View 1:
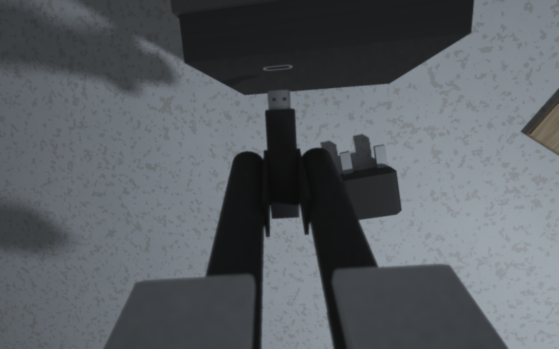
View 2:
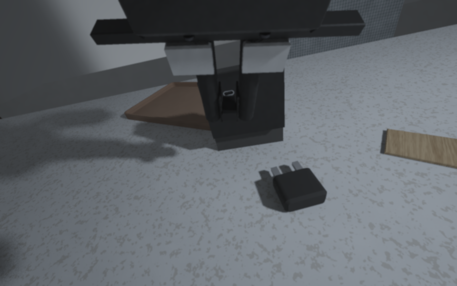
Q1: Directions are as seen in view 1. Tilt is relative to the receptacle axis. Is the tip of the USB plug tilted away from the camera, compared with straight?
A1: Yes
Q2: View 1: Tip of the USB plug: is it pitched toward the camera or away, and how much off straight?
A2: Away, 5.8°
